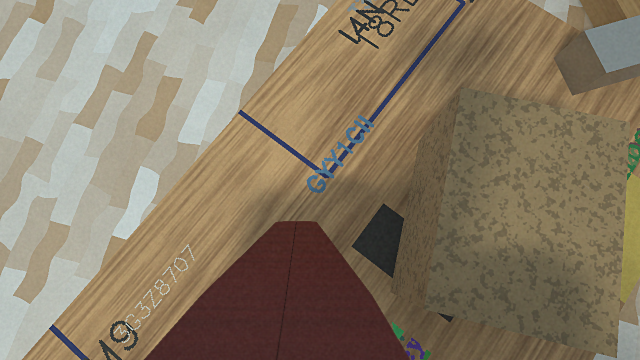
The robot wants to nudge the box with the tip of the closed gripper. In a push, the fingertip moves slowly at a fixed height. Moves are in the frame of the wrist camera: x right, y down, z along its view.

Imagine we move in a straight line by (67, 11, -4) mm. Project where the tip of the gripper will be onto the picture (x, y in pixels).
(496, 258)

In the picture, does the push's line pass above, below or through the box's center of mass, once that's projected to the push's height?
Below it

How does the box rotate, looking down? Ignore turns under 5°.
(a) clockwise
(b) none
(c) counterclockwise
c
